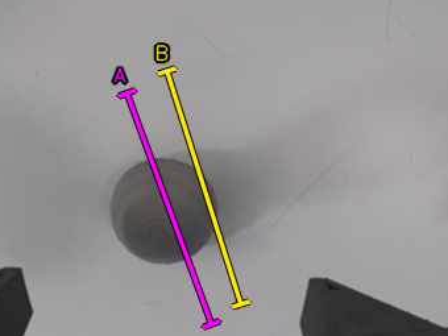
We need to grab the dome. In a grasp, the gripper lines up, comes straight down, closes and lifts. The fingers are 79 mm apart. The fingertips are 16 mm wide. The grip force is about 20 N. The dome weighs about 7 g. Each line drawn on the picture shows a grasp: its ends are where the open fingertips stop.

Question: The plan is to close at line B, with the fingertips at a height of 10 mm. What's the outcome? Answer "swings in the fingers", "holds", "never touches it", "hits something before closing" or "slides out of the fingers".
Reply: slides out of the fingers
